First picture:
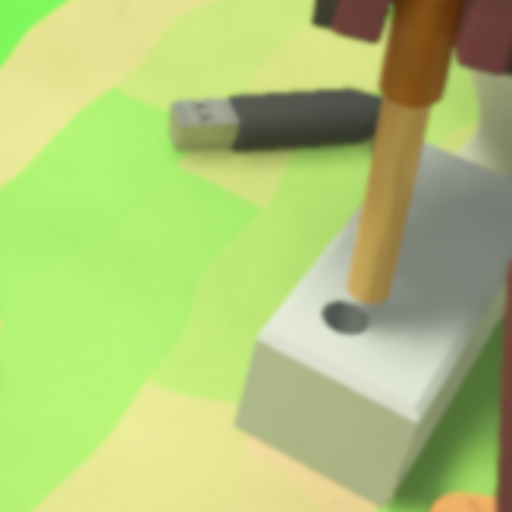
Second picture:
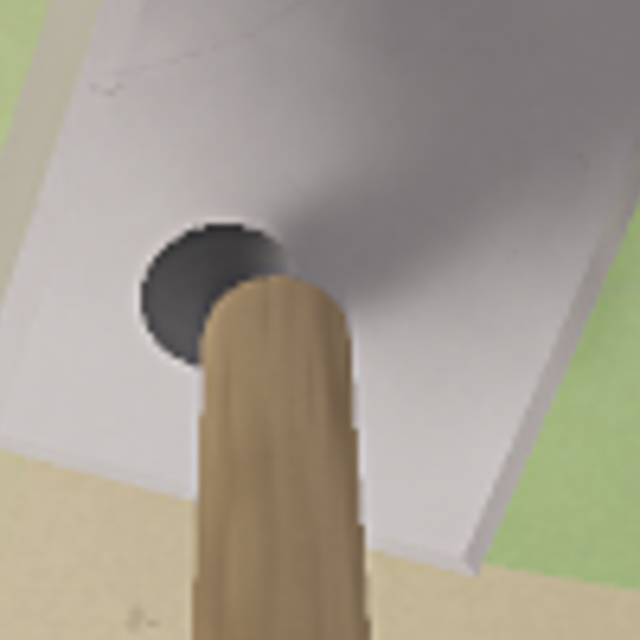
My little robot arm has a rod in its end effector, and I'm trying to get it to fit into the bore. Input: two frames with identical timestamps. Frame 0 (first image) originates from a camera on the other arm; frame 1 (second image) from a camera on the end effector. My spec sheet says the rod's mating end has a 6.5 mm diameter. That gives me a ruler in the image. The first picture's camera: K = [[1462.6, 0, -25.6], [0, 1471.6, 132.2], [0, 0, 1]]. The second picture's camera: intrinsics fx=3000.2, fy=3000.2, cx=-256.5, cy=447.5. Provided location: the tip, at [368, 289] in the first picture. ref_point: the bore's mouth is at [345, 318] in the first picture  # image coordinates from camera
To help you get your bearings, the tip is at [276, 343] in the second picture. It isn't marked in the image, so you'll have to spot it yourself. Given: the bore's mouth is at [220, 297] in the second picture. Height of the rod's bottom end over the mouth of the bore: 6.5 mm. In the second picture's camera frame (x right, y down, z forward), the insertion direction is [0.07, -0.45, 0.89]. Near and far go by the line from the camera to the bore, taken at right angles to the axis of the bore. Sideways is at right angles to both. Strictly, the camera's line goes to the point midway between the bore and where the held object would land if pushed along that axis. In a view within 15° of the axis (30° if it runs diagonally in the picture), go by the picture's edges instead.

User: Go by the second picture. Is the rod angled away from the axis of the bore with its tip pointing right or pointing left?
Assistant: right
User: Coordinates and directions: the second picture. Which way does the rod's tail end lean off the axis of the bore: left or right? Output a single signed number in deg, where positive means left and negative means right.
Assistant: 4.3
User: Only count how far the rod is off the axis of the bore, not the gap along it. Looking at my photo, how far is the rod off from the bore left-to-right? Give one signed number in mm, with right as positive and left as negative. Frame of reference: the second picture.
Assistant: +2.1 mm
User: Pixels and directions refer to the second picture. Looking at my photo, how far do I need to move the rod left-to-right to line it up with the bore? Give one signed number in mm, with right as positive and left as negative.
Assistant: -2.1 mm
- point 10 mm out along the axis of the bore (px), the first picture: [359, 271]
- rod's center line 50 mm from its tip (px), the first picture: [426, 11]
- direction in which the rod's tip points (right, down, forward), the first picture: [0.01, 0.79, 0.61]
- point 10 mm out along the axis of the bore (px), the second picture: [235, 388]
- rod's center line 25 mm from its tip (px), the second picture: [280, 618]
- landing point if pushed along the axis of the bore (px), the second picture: [264, 285]
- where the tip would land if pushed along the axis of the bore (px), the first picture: [358, 318]
